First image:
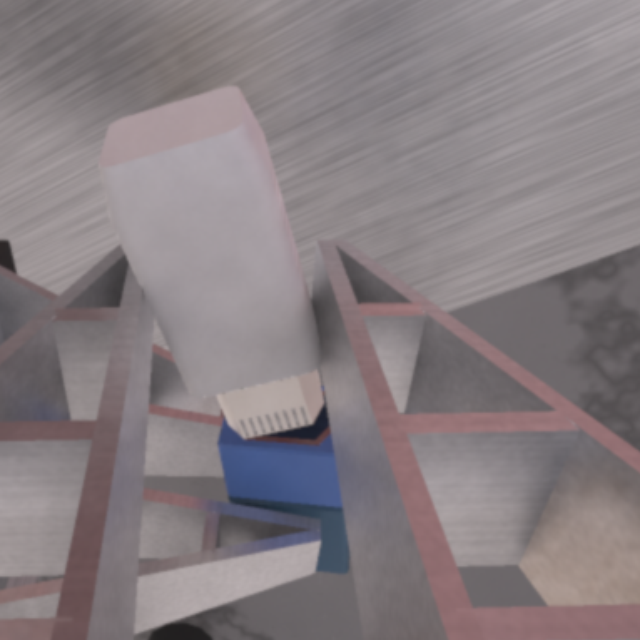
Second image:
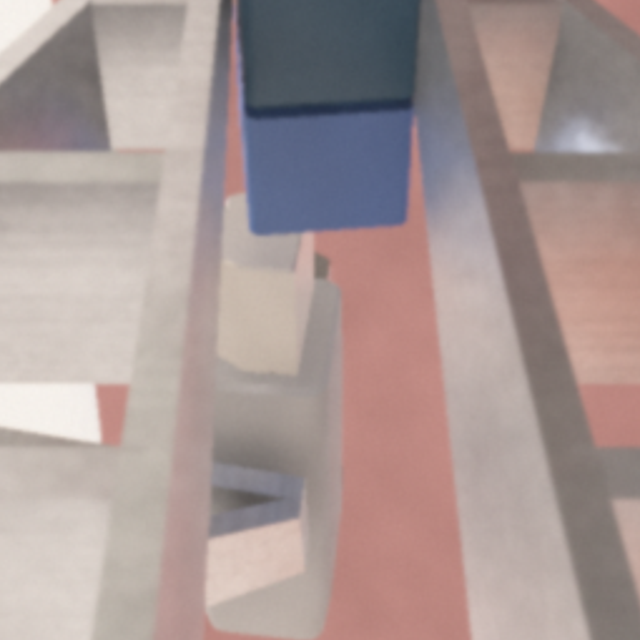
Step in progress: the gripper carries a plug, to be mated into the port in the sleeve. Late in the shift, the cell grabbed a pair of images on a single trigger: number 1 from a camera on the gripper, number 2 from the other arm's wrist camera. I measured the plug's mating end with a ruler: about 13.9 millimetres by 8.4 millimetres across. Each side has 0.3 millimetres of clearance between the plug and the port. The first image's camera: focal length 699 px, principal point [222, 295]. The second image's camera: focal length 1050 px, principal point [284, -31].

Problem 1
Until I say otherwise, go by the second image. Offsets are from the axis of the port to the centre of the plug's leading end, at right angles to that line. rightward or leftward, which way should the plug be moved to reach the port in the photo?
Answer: rightward
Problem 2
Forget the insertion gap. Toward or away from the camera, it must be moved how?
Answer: Away from the camera
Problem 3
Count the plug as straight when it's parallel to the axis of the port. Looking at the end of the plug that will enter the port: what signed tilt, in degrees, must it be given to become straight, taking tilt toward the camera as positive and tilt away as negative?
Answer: 10°
